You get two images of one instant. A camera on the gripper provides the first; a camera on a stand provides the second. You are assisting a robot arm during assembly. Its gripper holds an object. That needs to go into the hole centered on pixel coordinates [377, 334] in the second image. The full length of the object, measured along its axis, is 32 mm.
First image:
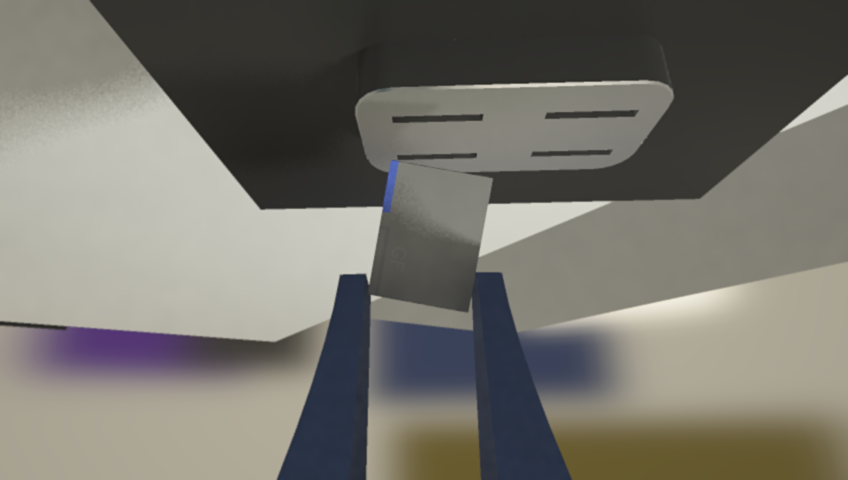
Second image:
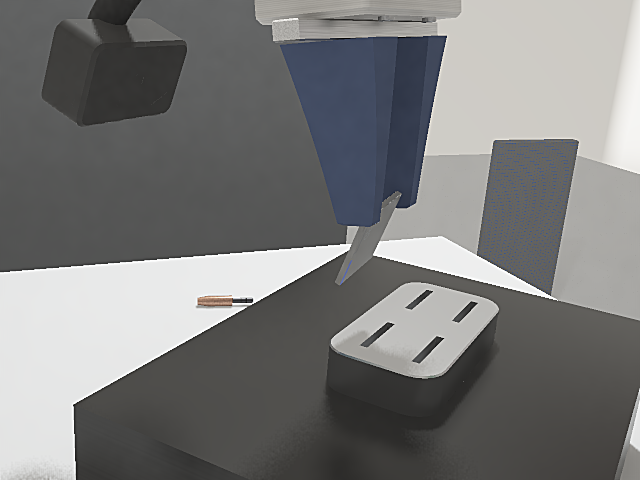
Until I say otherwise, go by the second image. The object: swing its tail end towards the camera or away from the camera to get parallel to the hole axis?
away
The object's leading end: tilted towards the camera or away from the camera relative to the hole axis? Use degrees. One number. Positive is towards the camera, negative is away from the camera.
-20
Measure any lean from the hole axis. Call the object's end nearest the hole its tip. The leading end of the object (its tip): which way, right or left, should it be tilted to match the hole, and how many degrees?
Right, 15°
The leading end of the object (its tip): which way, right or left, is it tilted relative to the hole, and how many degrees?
Left, 15°
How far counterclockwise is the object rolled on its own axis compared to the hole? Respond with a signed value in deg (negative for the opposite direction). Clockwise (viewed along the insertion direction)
-1
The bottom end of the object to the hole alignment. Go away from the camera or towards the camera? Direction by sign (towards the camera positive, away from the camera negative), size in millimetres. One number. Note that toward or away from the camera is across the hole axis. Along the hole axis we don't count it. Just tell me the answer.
5.2
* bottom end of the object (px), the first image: (441, 169)
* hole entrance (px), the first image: (437, 118)
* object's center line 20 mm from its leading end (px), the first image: (426, 253)
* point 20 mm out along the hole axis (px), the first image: (439, 183)
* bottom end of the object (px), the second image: (353, 269)
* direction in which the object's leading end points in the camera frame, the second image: [-0.30, 0.73, 0.61]
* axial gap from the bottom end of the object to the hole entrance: 22.6 mm
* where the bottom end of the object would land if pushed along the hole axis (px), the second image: (348, 325)
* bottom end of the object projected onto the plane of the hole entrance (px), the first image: (439, 89)
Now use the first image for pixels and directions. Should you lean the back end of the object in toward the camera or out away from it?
toward
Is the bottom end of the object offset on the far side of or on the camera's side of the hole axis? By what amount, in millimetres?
12.4 mm to the camera's side
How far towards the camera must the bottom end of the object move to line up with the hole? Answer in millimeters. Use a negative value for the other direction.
-12.4
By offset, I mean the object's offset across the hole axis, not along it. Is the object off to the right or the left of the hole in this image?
The right
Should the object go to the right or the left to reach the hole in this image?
The left
